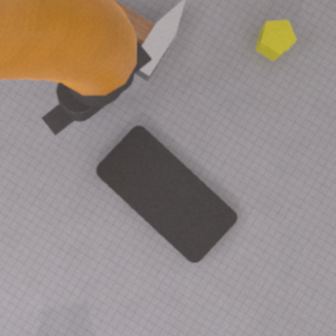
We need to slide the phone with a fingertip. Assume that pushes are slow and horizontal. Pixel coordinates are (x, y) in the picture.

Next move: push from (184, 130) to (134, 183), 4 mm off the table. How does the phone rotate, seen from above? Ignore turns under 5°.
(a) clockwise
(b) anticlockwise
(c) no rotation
b
